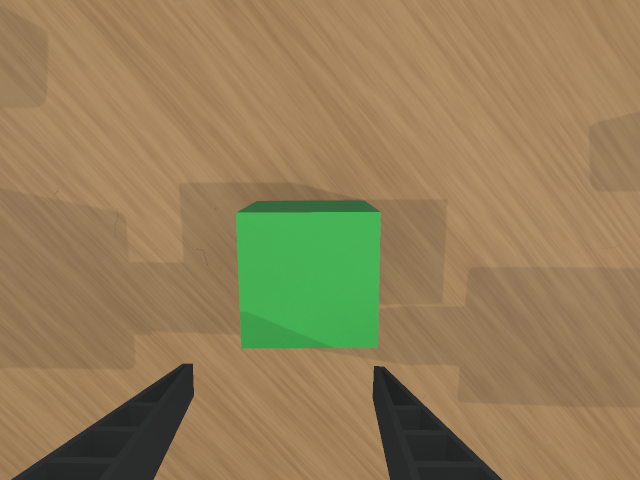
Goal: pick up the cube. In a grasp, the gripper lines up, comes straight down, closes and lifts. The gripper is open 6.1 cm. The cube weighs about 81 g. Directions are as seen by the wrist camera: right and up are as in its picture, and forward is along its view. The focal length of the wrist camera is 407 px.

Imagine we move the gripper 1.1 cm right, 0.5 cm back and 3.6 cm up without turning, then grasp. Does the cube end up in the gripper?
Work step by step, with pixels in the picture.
Open fingertips: (222, 273) and (408, 276)
Their height above the table: 4.0 cm
Way in: clear.
The fingers overlap it by 0.4 cm from their tips.
Width at the pads: 4.4 cm
Once gripped, the pads press on it head-on.
Weight: about 81 g
Center of mass: (310, 265), 0.1 cm horizontally from the middle of where it's gripped
The pads can hold that.
Answer: Yes

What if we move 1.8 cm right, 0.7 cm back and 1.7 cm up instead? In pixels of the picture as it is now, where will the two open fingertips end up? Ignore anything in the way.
(244, 335) and (432, 338)

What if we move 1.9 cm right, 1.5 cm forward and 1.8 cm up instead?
(256, 316) and (418, 319)

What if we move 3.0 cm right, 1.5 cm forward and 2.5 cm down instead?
(286, 433) and (448, 435)

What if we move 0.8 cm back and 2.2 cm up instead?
(185, 320) and (376, 323)
